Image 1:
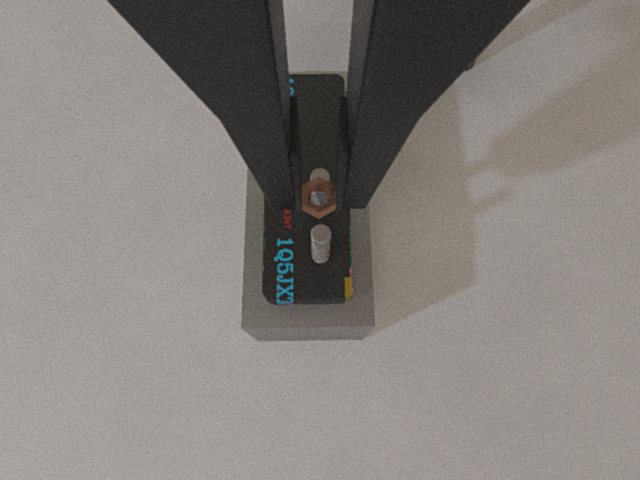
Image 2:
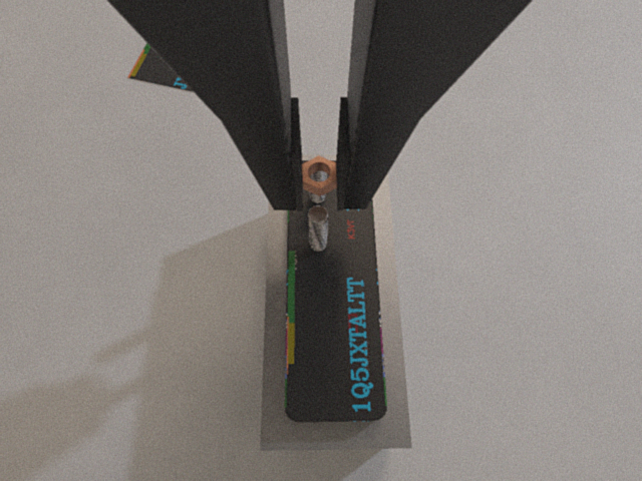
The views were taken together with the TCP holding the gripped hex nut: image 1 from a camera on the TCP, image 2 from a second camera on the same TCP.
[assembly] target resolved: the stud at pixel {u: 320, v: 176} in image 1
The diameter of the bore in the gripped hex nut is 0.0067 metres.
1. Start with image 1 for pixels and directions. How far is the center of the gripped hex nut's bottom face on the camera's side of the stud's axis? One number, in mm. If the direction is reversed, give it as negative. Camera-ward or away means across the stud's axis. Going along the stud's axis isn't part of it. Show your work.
Image 1: leading end at [318, 201], stud at [320, 176]
Image 2: leading end at [319, 180], stud at [318, 213]
Let g be the gap along the axis, d the offset away from image 1's camera, and s the offset to the right in image 1
s ≈ -0.4 mm
In image 1 it looks -7.3 mm out along the axis: 0.45 g + 0.89 d = -7.3
In image 2 it looks 9.8 mm out along the axis: 0.45 g - 0.89 d + 0.01 s = 9.8
Solving: g = 2.8 mm, d = -9.6 mm
=> +9.6
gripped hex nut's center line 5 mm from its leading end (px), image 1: [319, 194]
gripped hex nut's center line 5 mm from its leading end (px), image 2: [319, 171]
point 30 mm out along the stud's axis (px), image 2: [318, 156]
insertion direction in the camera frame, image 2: [0.00, 0.39, 0.92]
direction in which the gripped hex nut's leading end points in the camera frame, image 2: [0.04, 0.39, 0.92]
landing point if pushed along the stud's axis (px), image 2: [319, 185]
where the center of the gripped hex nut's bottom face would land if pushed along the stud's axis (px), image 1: [318, 205]
